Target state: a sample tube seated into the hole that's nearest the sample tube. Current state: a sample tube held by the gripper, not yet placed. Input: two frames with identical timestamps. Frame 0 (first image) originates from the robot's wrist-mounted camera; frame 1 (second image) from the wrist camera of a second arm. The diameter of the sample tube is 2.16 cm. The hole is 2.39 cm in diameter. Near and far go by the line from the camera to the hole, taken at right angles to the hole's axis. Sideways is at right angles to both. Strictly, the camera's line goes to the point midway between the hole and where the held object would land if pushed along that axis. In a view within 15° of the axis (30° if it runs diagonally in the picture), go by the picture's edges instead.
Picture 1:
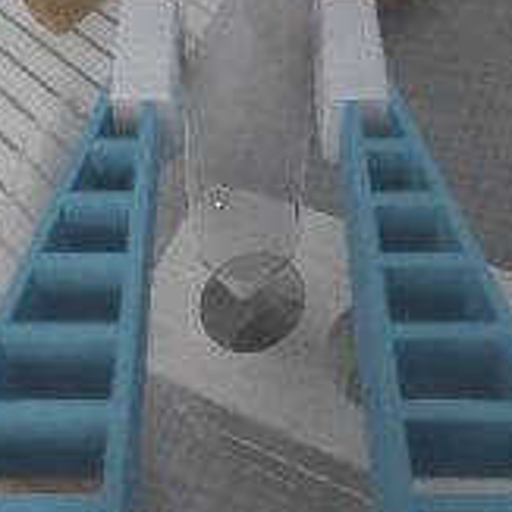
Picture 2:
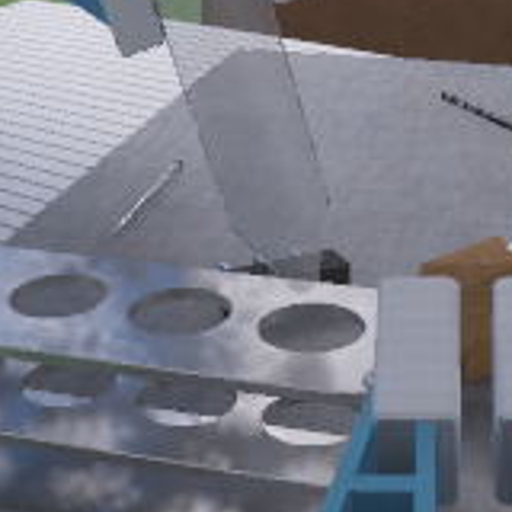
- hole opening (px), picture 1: [251, 300]
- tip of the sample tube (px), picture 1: [244, 287]
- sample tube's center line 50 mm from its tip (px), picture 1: [246, 130]
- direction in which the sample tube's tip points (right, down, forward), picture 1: [0.00, 0.74, 0.67]
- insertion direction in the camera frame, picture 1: [0.27, 0.67, 0.69]
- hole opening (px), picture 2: [311, 326]
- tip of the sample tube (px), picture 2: [305, 285]
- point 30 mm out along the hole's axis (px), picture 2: [308, 198]
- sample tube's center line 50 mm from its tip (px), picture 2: [237, 80]
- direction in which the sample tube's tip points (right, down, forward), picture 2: [0.21, 0.80, 0.56]
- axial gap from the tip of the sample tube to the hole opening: 9.1 mm
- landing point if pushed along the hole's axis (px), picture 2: [306, 323]
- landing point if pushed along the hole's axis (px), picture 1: [255, 307]
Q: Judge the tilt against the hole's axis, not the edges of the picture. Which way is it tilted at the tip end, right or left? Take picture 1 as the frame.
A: left
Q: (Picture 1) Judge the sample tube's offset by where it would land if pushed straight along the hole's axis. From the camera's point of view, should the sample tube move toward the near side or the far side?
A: Toward the far side.
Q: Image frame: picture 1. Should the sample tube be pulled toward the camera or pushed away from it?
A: pushed
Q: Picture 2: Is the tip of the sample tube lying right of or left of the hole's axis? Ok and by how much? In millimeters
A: left, 1.1 mm
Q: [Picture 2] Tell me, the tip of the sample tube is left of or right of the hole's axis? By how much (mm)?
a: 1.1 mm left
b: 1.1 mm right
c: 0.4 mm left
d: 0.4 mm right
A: a
